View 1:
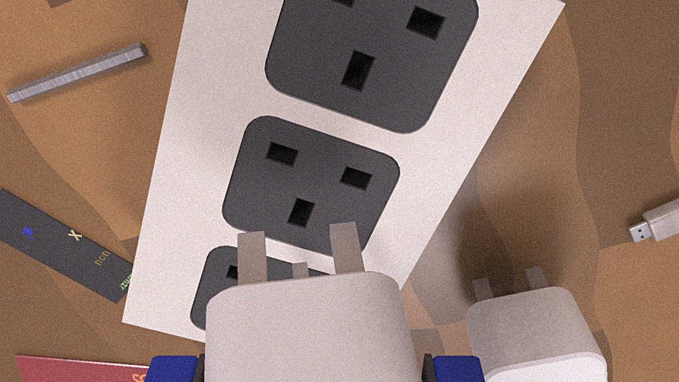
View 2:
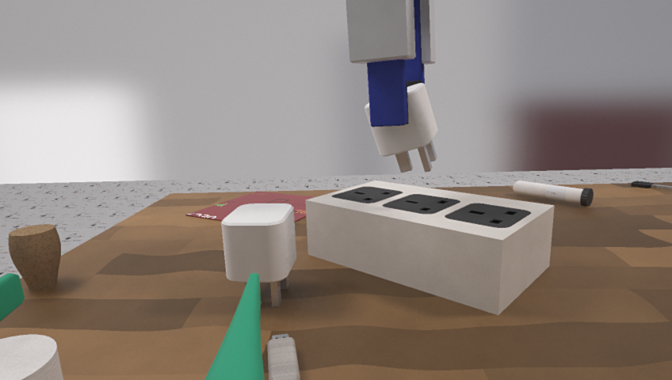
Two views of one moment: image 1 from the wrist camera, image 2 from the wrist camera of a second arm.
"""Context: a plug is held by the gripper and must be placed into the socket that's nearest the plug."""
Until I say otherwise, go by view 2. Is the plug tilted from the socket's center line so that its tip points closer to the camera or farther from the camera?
farther
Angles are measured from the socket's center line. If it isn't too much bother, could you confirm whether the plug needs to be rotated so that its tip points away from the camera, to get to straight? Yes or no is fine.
No
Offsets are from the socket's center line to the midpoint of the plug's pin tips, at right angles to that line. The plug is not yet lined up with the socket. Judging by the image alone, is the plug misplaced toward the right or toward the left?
Toward the left
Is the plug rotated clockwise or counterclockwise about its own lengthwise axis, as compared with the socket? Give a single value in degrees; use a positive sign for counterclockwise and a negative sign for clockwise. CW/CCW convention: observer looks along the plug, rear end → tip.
20
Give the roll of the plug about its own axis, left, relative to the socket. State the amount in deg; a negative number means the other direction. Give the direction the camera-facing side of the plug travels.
-20
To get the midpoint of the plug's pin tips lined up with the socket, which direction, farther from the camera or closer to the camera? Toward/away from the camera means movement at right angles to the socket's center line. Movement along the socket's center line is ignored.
closer
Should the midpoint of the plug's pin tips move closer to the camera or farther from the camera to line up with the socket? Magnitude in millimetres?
2 mm closer
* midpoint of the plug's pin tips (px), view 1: [298, 253]
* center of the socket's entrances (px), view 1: [308, 193]
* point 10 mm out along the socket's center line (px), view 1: [306, 213]
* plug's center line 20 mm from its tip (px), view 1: [306, 324]
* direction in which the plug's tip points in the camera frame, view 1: [-0.14, -0.74, 0.66]
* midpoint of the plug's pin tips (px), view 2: [417, 168]
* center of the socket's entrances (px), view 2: [421, 203]
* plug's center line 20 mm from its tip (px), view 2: [409, 140]
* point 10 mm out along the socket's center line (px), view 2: [421, 188]
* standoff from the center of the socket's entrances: 24 mm
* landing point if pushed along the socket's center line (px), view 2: [417, 202]
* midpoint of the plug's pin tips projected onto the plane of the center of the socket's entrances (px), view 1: [304, 202]
